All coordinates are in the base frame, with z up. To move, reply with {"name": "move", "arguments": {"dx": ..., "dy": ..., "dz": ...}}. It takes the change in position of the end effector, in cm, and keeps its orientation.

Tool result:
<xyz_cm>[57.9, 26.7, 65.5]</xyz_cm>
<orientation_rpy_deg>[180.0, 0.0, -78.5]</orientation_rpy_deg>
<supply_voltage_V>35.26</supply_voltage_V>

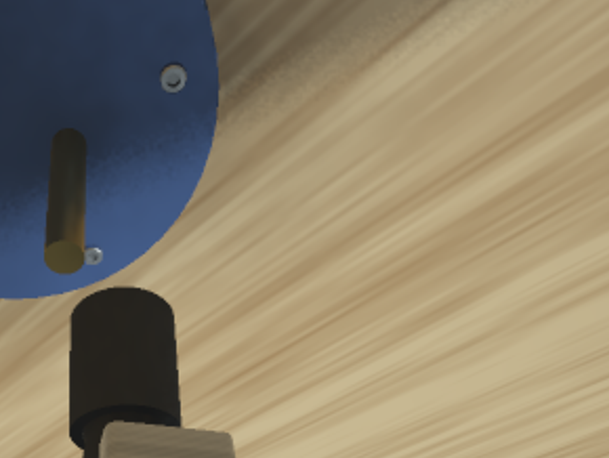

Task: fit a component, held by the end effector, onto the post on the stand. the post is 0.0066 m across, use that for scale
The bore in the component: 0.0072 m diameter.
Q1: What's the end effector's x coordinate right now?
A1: 57.9
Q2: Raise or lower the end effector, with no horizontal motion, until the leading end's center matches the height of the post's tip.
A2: {"name": "move", "arguments": {"dx": 0.0, "dy": 0.0, "dz": -1.2}}
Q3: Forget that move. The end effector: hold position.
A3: {"name": "move", "arguments": {"dx": 0.0, "dy": 0.0, "dz": 0.0}}
